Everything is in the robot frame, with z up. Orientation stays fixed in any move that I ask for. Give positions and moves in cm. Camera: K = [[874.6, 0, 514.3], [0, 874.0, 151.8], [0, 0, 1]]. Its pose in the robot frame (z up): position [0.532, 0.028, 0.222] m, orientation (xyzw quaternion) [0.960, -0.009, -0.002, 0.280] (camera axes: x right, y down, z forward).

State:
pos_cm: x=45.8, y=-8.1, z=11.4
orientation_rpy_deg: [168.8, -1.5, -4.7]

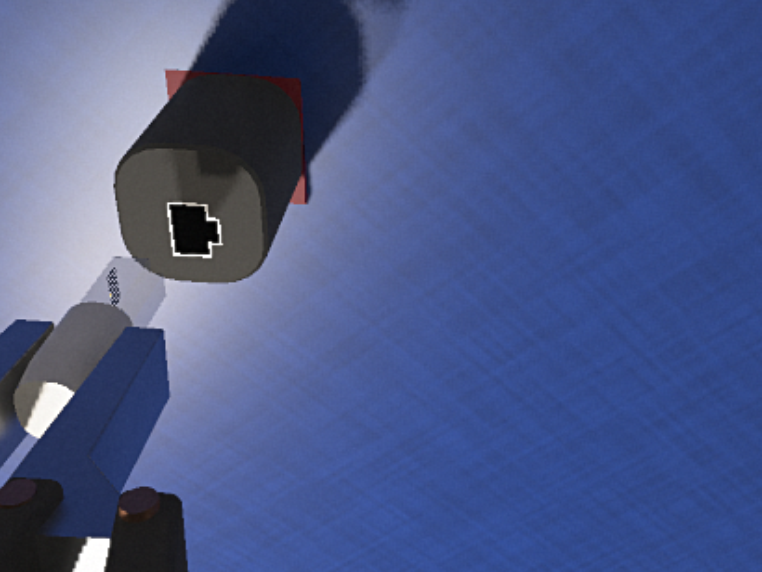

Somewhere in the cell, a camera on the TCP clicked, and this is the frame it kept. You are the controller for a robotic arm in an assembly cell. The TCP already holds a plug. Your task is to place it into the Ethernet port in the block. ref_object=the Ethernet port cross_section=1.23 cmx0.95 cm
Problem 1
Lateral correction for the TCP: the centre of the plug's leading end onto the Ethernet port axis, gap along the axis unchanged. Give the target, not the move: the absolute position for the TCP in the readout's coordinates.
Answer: x=46.3, y=-8.0, z=11.4

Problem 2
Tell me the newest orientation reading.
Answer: [168.8, -1.5, -4.7]

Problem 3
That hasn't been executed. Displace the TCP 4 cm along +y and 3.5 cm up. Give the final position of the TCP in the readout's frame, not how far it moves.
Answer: x=45.8, y=-4.1, z=14.9
